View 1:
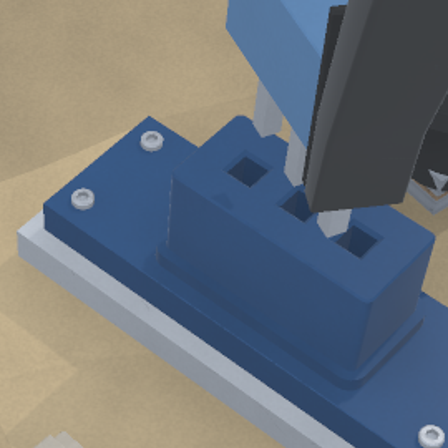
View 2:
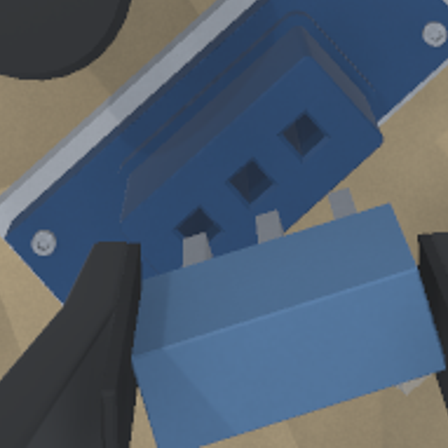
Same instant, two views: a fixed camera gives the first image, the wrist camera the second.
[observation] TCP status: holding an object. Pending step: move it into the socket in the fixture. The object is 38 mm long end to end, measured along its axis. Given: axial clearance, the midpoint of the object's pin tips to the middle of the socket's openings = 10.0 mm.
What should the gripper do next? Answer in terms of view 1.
Turn the object 24.9° counterclockwise, as seen from its rear end. Move the object 1 mm right and 3 mm to the far side. Then slide it straight in.

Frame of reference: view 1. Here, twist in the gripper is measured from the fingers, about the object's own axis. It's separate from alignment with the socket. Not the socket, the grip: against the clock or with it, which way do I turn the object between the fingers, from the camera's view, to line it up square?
with

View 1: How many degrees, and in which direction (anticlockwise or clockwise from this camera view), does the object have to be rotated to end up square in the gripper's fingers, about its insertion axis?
15.2°, clockwise

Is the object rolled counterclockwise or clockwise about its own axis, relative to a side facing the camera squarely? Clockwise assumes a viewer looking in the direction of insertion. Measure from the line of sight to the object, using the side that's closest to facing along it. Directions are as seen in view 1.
Counterclockwise
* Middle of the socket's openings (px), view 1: (301,203)
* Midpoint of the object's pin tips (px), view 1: (298,176)
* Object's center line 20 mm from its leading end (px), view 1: (313,90)
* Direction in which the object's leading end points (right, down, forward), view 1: [0.02, 0.53, 0.85]
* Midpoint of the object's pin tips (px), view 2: (269,223)
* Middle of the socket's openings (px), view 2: (251,184)
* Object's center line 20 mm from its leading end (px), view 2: (278,287)
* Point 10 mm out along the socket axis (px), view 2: (253,210)
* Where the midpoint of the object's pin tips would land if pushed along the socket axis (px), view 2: (266,196)
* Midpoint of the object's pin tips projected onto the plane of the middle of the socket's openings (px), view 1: (291,215)

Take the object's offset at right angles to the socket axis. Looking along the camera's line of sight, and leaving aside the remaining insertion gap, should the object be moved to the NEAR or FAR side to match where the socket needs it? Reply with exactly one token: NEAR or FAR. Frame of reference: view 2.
NEAR

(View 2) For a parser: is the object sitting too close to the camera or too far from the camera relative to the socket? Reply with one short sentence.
It is too far from the camera.

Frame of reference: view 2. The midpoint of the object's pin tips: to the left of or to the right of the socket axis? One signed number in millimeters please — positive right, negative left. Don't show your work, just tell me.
+2

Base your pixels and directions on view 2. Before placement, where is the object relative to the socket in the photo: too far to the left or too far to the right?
It's too far to the right.
